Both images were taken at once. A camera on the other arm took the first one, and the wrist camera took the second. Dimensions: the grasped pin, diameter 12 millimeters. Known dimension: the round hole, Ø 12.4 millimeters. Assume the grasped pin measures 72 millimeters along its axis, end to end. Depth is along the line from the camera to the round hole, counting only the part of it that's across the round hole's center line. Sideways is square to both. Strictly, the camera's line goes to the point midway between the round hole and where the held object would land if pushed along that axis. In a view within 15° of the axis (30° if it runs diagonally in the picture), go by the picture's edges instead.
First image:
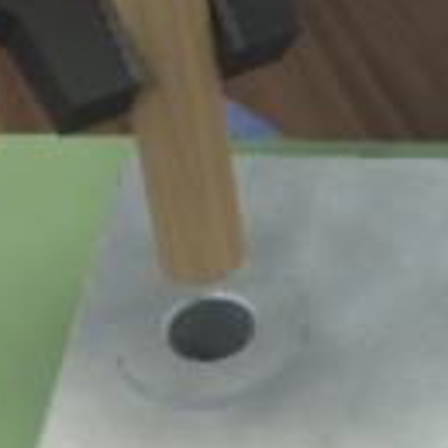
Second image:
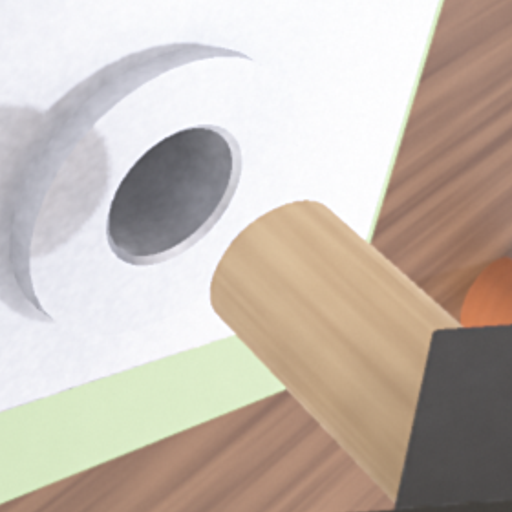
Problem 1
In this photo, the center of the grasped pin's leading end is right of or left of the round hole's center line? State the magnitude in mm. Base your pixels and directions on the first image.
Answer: left, 0.1 mm
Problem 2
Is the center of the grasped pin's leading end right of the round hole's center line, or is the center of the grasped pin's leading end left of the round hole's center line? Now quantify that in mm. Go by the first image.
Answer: left, 0.1 mm
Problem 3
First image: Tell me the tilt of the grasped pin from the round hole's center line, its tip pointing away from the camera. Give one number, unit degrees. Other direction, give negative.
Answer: -8
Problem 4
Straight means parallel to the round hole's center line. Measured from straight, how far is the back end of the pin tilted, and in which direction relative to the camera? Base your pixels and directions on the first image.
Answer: 8°, away from the camera
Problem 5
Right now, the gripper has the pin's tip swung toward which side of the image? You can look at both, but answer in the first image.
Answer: Right
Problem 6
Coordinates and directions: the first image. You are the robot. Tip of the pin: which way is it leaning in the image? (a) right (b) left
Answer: a
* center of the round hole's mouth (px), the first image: (210, 326)
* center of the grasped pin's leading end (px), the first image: (204, 263)
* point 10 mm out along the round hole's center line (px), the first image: (206, 276)
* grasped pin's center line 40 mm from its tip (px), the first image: (162, 19)
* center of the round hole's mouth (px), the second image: (177, 194)
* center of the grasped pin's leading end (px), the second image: (269, 255)
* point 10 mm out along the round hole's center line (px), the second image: (250, 241)
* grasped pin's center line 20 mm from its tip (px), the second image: (410, 391)
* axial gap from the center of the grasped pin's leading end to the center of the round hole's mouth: 12.6 mm
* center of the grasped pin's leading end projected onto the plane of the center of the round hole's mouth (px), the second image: (177, 195)
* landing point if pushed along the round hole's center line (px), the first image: (210, 325)
